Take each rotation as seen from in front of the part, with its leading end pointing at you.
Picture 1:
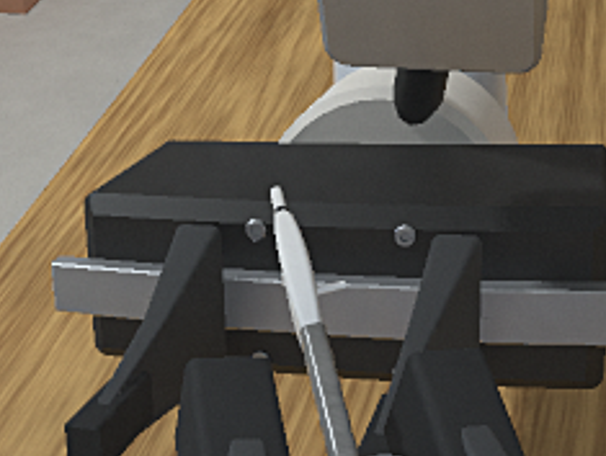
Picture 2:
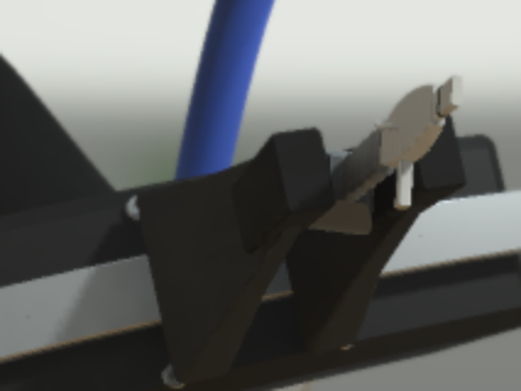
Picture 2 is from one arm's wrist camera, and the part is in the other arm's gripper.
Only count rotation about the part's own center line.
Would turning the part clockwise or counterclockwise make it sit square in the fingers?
counterclockwise

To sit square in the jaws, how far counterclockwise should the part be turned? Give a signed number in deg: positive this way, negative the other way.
17
